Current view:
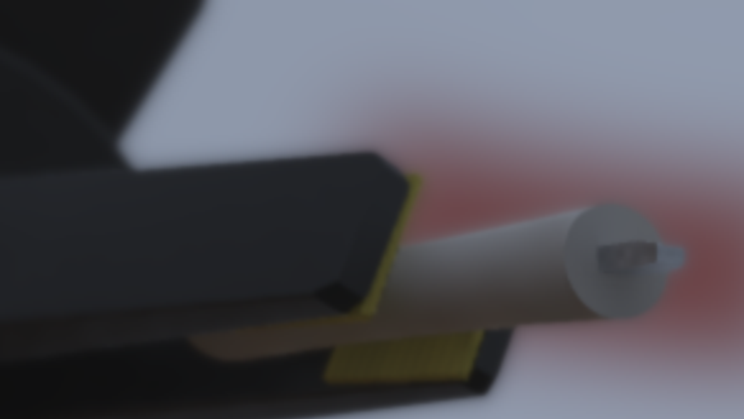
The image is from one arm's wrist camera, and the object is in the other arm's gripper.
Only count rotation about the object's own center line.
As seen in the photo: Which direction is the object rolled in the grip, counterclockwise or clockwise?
Counterclockwise
